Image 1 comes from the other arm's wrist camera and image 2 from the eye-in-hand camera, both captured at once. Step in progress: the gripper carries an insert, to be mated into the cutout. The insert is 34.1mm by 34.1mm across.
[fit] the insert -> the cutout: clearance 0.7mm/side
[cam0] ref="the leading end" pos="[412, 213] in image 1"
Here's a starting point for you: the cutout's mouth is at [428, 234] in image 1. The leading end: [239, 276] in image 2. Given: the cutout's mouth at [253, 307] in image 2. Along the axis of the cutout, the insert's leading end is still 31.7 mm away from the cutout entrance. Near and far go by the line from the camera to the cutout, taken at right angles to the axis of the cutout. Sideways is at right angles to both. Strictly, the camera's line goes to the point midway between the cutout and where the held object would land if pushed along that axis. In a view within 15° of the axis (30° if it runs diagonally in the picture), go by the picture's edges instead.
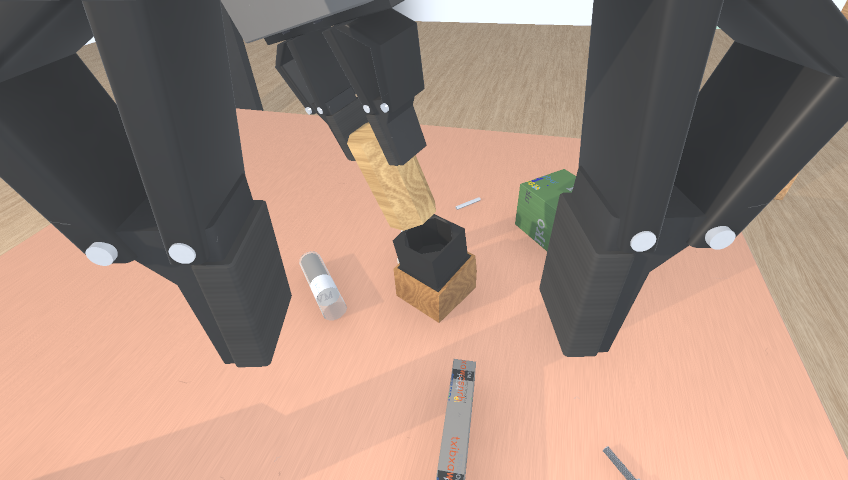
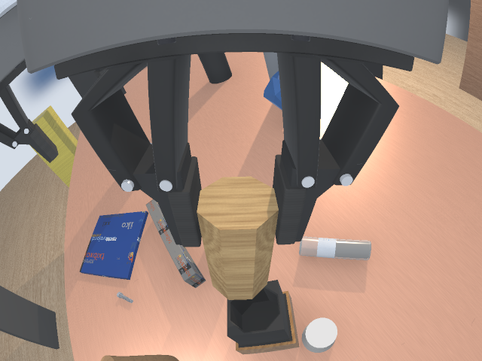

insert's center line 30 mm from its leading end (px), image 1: [396, 178]
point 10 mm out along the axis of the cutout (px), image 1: [426, 225]
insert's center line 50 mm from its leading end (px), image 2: [238, 224]
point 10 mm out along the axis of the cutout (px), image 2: [249, 303]
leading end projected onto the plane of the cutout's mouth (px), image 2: [251, 294]
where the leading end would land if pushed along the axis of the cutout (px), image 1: [419, 243]

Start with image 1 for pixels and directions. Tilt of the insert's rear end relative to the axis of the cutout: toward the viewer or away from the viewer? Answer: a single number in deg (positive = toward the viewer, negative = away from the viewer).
-12.1

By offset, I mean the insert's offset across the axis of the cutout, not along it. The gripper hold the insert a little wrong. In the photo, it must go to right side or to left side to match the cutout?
Right side

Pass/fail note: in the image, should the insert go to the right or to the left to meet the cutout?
To the right

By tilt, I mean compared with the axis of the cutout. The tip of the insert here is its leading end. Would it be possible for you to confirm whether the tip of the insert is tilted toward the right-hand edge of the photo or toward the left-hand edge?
It is tilted toward the right-hand edge.

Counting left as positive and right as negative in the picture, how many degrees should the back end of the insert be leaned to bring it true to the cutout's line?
-10.4°

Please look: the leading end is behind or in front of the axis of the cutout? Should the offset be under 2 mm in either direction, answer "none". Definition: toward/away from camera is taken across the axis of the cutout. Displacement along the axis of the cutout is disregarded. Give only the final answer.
in front

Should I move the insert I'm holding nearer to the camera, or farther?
I should move it farther.
